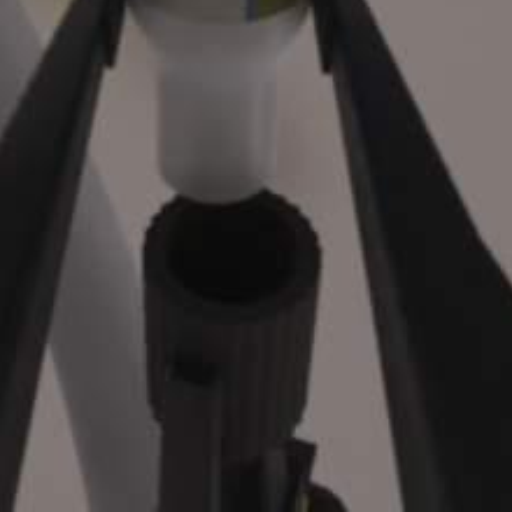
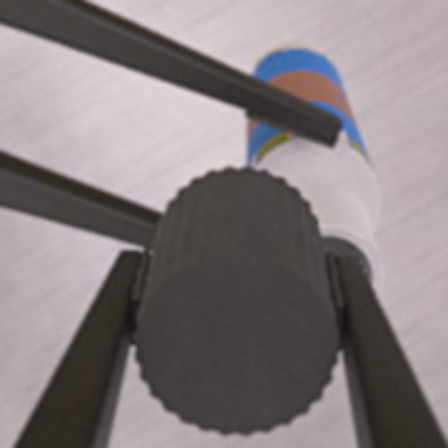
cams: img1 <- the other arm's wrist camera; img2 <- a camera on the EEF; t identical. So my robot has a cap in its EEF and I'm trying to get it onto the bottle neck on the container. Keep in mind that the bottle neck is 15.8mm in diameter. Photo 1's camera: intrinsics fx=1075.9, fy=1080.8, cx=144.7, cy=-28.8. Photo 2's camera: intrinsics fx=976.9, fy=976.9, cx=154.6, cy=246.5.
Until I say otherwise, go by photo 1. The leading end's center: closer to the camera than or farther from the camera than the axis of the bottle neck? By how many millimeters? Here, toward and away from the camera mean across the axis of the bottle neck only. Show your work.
Photo 1: leading end at (231, 248), bottle neck at (215, 159)
Photo 2: leading end at (238, 243), bottle neck at (324, 279)
Let g be the gap along the axis, d the offset away from photo 1's camera, and s the offset to the right in photo 1
s ≈ 2.4 mm
In photo 1 it looks 10.6 mm out along the axis: 0.7 g - 0.71 d + 0.01 s = 10.6
In photo 2 it looks -10.5 mm across the axis (right is positive): 0.89 d + 0.46 s = -10.5
Solving: g = 1.9 mm, d = -13.0 mm
Answer: 13.0 mm closer

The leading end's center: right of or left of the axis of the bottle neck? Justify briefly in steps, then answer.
Leading end at (231, 248), bottle neck at (215, 159)
Gap along the axis ≈ 1.9 mm
Pushed straight on, it lands at (231, 238)
Its miss has a component of 18.7 px right
Scale that way ≈ 7.95 px/mm
Offset = 18.7 / 7.95 = 2.4 mm
Answer: Right
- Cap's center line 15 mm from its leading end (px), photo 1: (228, 325)
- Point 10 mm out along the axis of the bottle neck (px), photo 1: (214, 211)
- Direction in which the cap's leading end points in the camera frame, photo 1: [-0.02, -0.81, -0.58]
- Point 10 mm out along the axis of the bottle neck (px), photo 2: (330, 312)
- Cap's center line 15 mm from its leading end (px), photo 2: (236, 292)
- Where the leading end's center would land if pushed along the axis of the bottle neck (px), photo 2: (238, 238)
